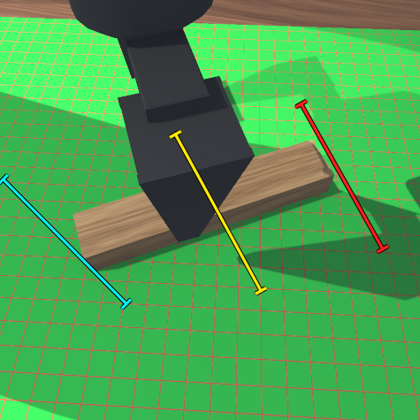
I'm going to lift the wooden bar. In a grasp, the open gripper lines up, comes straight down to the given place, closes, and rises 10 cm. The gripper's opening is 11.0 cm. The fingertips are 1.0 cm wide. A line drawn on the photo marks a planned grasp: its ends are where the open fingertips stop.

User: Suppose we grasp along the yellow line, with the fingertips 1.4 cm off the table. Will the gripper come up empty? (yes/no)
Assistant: no
